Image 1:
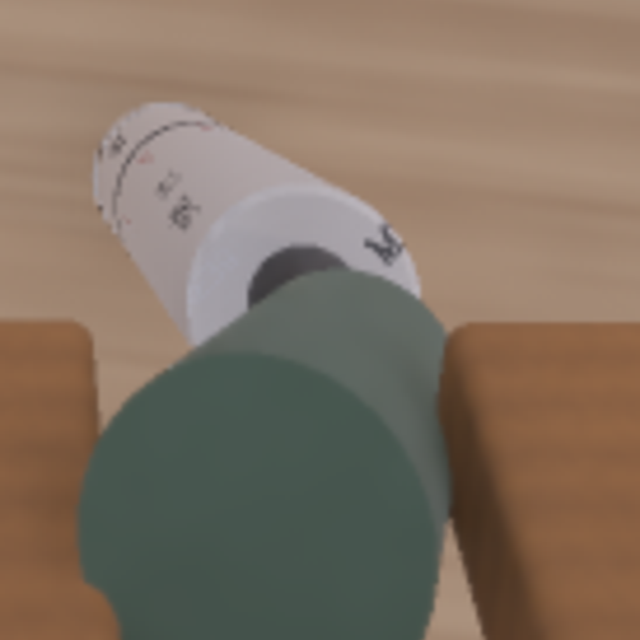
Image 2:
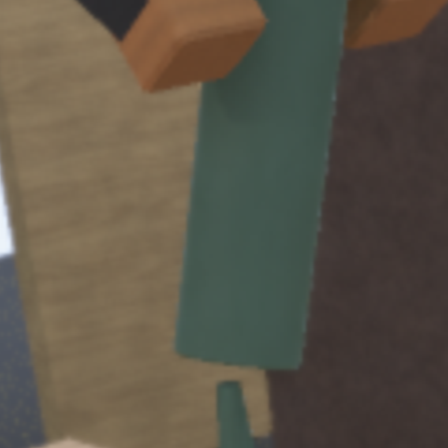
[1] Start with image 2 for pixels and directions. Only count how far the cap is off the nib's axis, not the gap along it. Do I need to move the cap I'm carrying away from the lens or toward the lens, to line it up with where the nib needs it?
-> I need to move it toward the lens.

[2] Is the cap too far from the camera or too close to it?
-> Too far from the camera, by 1.6 mm.

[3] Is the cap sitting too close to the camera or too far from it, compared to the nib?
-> Too far

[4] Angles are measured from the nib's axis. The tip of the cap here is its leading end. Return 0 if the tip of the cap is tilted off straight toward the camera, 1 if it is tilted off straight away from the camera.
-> 0

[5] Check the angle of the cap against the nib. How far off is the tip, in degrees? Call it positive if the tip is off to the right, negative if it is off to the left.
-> -14°

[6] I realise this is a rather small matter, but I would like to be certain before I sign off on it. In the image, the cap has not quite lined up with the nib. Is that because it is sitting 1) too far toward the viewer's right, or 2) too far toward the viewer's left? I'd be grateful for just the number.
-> 1

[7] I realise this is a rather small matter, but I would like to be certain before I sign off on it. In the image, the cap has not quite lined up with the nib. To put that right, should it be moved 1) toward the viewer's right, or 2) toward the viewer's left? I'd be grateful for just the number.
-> 2
